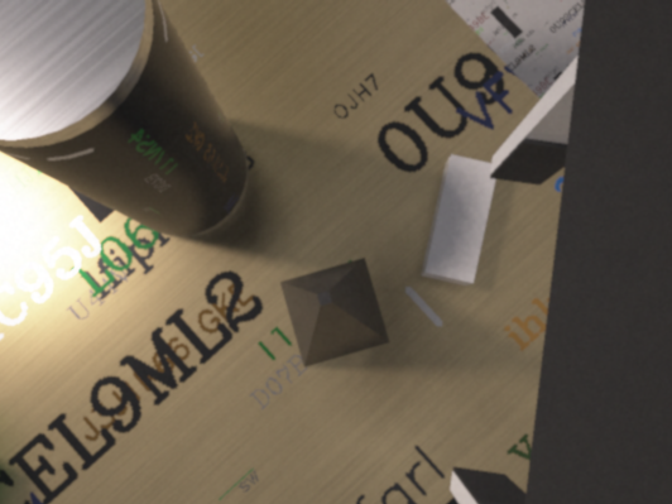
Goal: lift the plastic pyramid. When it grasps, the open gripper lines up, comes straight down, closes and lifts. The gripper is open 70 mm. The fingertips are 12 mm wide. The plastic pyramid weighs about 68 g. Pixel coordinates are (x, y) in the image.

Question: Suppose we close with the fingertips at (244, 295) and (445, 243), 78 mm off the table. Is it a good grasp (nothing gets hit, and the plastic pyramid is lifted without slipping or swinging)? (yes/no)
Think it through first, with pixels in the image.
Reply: Way in: clear.
The fingers overlap it by 16 mm from their tips.
Width at the pads: 14 mm
Once gripped, the pads press on it about 10° from head-on.
Weight: about 68 g
Center of mass: (332, 309), 5 mm horizontally from the middle of where it's gripped
The pads can hold that.
Answer: yes
